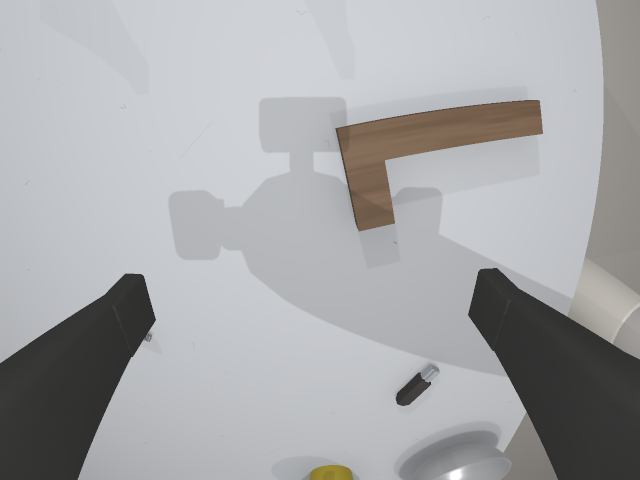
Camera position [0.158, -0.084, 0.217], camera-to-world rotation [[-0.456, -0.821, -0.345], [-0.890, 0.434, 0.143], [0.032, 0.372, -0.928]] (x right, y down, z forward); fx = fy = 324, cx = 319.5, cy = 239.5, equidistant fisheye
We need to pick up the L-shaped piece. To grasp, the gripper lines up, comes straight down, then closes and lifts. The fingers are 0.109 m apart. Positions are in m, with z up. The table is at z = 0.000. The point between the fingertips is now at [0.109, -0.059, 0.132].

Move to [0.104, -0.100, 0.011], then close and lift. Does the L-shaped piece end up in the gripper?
Yes

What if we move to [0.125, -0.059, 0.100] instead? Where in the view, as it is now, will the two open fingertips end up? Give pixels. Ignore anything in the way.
[160, 228] and [429, 224]

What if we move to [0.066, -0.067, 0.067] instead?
[259, 291] and [452, 285]

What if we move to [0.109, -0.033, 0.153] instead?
[79, 357] and [421, 370]

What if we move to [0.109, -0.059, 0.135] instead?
[146, 304] and [477, 298]

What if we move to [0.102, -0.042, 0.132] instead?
[131, 329] and [432, 329]

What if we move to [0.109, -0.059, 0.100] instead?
[181, 258] and [440, 254]

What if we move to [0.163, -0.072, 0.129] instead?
[93, 138] and [455, 124]

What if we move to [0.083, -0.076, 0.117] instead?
[238, 314] and [504, 302]
